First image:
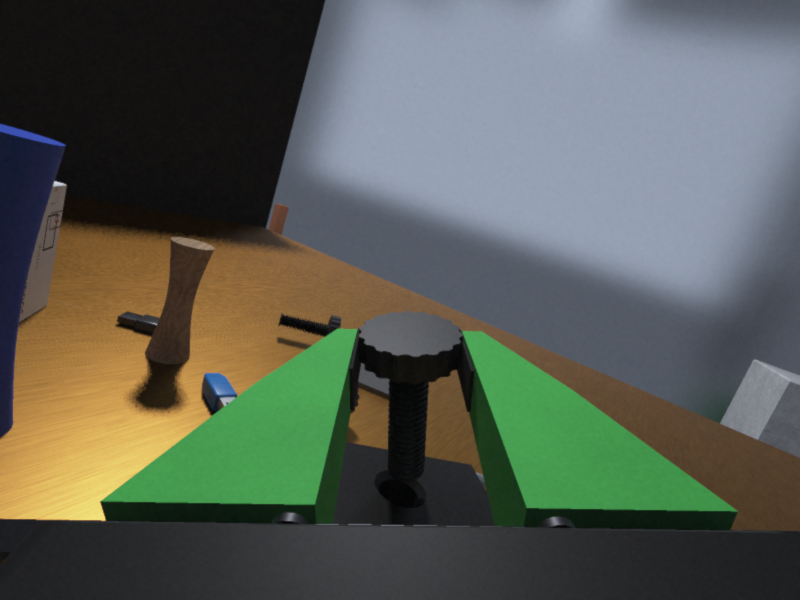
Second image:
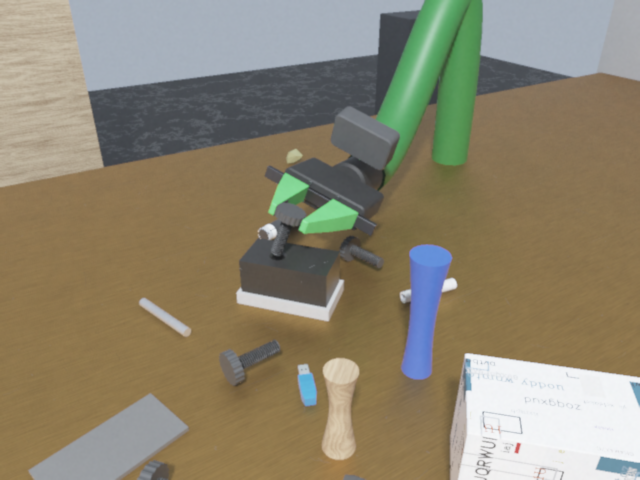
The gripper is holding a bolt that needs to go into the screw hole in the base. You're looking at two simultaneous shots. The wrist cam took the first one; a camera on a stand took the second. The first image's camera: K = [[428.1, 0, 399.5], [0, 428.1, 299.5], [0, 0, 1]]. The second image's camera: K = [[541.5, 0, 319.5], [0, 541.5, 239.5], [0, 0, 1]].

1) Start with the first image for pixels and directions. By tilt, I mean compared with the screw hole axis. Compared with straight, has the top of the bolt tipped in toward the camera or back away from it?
It has tipped 13 degrees in toward the camera.
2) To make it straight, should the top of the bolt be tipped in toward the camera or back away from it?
It should be tipped 13 degrees back away from the camera.
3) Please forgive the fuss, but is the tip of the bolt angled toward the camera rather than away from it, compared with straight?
No
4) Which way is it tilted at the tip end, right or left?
right
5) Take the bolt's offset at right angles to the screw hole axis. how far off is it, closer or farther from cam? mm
farther, 2.6 mm
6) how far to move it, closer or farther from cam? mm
closer, 2.6 mm
